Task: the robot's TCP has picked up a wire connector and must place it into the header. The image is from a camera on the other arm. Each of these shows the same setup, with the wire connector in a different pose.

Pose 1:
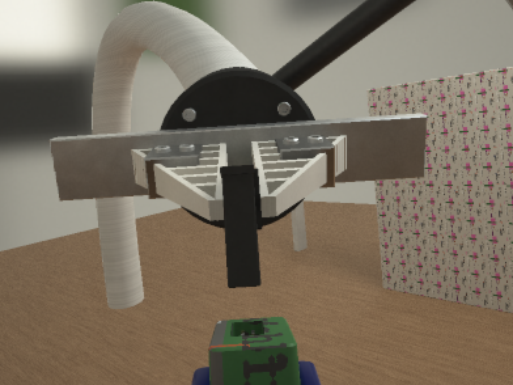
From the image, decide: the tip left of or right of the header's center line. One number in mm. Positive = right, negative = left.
0
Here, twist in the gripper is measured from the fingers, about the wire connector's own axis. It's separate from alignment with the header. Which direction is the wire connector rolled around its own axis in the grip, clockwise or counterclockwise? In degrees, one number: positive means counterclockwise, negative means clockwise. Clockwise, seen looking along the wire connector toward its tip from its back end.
0
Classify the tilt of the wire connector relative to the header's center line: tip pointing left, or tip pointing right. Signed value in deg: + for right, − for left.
0
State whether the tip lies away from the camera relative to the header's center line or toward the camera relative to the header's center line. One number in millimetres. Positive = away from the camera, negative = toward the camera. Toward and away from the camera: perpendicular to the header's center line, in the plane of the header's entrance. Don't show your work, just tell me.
0
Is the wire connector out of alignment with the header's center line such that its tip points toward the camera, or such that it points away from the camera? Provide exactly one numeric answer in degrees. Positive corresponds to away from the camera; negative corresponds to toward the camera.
0
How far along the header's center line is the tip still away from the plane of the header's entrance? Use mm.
10 mm

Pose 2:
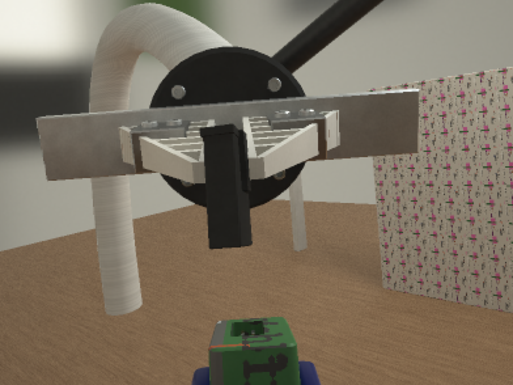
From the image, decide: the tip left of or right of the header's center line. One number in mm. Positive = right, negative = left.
-2
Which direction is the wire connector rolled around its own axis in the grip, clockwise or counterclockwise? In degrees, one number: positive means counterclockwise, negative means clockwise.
-12
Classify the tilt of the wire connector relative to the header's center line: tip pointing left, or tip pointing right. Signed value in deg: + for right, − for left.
1
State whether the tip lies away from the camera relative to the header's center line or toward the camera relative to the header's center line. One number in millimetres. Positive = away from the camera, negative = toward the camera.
-5
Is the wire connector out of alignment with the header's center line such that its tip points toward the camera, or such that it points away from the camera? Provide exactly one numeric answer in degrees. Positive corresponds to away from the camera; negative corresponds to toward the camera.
-1
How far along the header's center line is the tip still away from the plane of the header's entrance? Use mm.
19 mm

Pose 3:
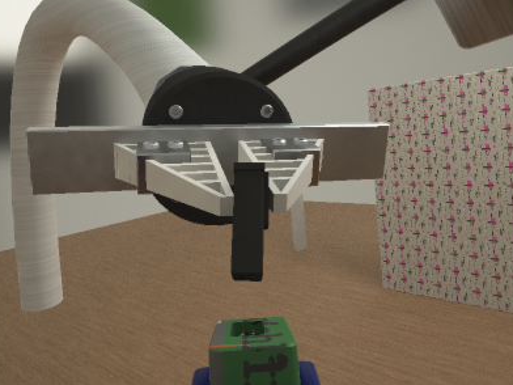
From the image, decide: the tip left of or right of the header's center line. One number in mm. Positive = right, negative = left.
1
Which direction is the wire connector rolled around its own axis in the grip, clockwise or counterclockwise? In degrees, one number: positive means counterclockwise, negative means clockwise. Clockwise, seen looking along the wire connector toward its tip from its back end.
-12
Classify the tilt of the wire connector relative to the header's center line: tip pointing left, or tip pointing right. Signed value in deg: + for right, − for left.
-5
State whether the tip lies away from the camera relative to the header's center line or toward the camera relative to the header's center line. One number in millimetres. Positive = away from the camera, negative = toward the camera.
1
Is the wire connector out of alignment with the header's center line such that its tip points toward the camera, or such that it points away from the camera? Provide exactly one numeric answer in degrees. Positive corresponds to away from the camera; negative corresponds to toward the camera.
-14
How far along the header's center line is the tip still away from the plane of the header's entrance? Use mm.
11 mm

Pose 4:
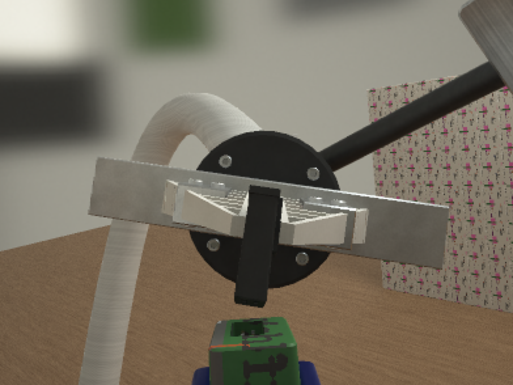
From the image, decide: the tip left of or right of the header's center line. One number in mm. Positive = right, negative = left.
1
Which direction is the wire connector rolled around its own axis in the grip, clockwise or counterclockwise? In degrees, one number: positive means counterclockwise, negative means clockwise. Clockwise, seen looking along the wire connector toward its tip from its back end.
0
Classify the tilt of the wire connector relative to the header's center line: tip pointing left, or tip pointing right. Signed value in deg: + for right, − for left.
-12
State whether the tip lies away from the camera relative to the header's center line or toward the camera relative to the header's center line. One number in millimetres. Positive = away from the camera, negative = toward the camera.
2
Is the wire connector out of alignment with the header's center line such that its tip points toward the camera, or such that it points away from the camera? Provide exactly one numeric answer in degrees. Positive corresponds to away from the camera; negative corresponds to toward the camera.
-16
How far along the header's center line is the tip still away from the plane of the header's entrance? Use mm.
5 mm

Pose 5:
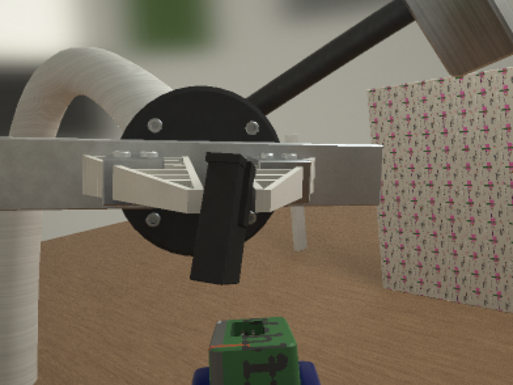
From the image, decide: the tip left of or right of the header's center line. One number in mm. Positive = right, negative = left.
-7
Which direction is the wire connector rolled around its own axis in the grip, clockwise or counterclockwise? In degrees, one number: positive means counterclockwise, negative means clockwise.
-28
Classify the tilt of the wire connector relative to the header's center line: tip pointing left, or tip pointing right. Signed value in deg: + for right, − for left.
-11
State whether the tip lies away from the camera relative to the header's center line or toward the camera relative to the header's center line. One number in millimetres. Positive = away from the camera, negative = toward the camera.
-8
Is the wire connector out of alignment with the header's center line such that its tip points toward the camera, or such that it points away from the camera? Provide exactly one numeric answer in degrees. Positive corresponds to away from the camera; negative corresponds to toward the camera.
-3
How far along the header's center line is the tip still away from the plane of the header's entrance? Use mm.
12 mm

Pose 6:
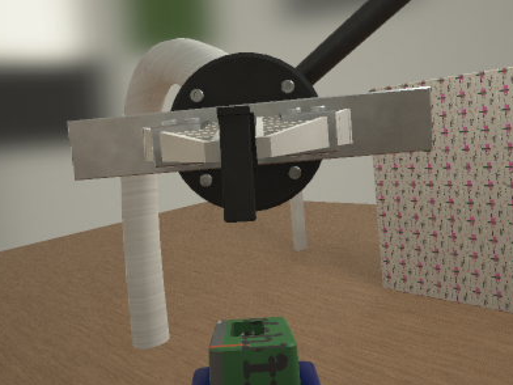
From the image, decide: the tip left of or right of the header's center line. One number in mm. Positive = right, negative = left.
0
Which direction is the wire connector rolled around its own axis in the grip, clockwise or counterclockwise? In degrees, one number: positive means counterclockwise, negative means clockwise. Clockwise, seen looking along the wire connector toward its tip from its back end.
4
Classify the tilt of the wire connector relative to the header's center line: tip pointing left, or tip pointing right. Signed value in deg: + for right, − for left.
0
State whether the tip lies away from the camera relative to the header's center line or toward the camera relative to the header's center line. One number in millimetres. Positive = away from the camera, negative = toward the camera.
0
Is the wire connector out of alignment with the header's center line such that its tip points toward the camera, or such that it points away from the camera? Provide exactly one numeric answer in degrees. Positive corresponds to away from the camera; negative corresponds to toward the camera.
0
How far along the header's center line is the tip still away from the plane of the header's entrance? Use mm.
24 mm

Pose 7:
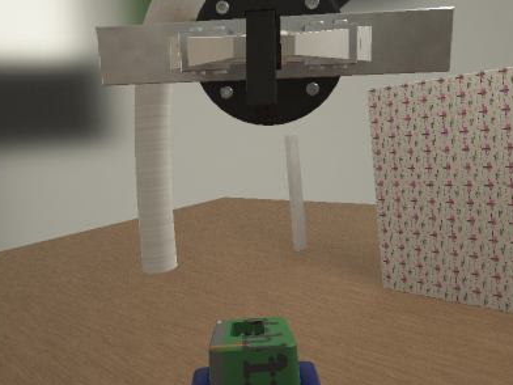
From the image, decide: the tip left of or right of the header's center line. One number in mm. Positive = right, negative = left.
8
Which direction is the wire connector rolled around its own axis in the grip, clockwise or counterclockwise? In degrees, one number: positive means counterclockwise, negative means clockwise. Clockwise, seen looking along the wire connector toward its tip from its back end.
0
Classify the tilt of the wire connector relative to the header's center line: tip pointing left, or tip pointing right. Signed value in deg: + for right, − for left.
-3
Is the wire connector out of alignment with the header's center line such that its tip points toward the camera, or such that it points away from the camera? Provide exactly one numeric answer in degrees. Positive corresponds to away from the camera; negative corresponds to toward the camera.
0
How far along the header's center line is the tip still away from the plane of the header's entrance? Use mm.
52 mm

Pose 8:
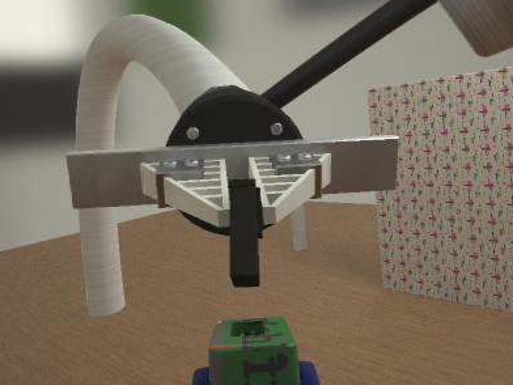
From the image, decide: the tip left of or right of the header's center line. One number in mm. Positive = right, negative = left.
0
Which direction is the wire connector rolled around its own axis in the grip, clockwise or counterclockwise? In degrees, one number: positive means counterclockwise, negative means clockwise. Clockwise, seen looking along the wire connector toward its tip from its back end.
-5
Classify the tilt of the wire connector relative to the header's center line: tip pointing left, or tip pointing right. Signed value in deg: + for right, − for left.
-2
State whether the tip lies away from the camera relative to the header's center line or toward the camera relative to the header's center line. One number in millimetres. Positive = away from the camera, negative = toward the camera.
13
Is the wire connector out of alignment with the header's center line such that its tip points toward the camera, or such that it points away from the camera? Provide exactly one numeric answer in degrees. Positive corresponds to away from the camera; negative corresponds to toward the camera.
-21
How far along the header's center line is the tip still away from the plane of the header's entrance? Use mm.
9 mm
